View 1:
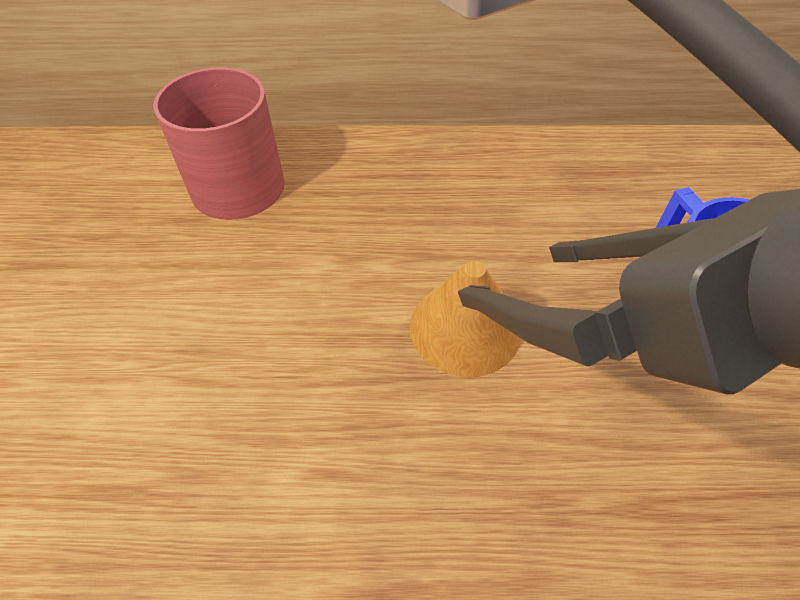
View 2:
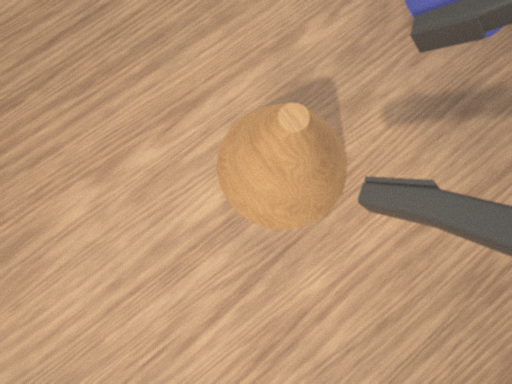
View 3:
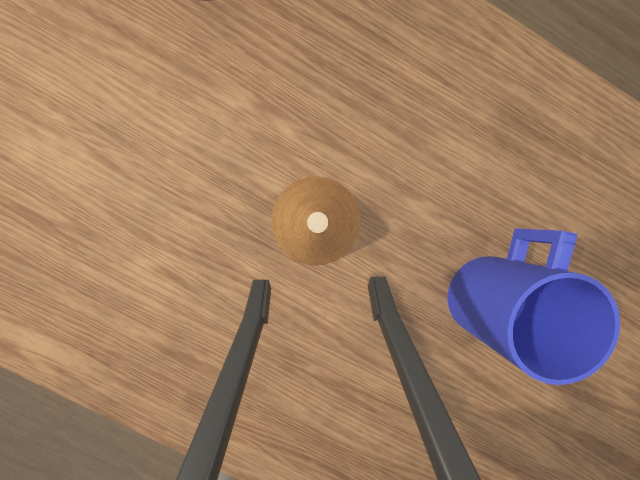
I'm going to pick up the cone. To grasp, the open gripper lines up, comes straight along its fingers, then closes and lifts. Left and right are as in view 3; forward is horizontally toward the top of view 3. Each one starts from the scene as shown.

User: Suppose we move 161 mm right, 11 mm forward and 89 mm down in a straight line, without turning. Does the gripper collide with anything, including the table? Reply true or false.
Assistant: true

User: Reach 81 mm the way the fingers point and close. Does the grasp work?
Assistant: No.

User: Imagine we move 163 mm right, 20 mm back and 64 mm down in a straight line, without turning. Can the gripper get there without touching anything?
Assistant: No.

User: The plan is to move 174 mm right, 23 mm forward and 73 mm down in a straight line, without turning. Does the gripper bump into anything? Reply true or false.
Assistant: true
